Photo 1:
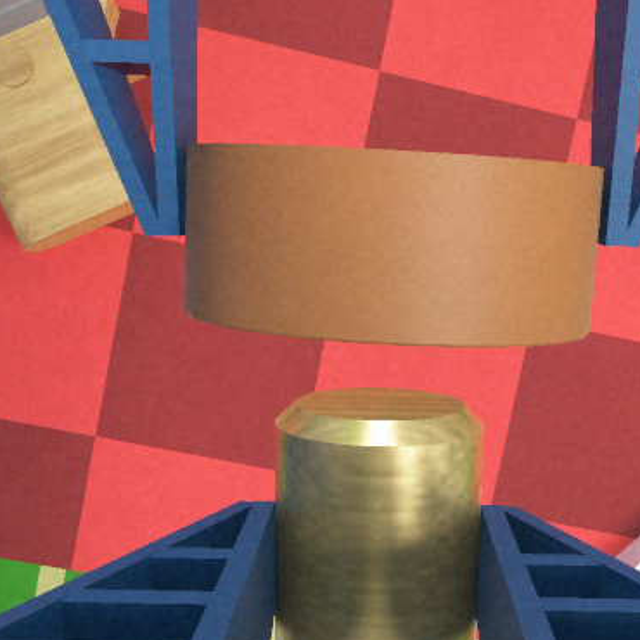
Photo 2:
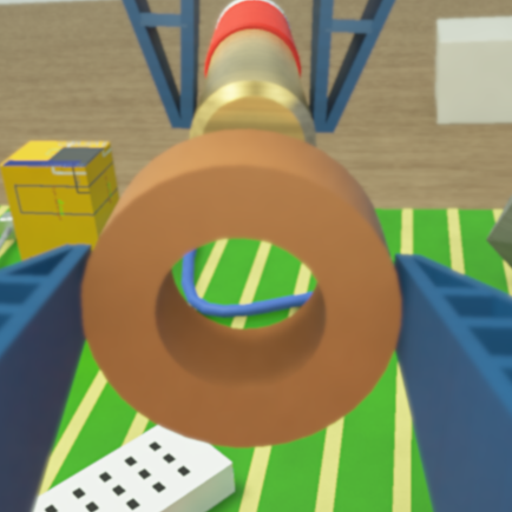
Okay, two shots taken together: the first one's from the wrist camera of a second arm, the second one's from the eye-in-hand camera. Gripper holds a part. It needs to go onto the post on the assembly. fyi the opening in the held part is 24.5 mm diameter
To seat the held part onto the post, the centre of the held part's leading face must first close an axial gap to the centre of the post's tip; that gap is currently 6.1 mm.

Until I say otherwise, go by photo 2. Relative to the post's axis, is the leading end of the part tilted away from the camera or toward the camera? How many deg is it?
1 degree toward
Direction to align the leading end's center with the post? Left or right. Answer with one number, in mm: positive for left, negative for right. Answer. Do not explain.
-0.9
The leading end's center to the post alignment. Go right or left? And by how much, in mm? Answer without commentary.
0.9 mm right
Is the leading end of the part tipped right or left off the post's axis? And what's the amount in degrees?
2 degrees right
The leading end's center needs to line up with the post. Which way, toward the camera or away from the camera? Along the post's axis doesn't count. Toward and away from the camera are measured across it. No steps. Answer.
toward
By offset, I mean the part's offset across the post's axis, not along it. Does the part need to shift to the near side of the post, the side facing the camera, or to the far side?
near
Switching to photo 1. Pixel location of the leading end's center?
(387, 320)
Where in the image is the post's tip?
(380, 402)
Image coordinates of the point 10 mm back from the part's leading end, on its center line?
(392, 231)
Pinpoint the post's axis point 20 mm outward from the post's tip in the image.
(384, 198)
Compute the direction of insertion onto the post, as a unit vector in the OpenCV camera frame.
[-0.02, 0.97, 0.23]
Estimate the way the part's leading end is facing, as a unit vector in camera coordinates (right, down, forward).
[-0.06, 0.98, 0.21]
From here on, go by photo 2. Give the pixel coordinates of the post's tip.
(252, 147)
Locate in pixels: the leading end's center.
(245, 263)
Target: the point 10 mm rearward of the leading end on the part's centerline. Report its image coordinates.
(242, 291)
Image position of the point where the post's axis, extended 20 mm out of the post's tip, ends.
(252, 186)
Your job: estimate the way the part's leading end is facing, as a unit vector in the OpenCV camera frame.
[0.03, -0.37, 0.93]
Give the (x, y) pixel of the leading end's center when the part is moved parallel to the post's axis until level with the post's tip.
(245, 249)
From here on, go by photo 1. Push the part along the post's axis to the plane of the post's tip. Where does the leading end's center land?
(386, 372)
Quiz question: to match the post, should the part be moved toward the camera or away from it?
Toward it
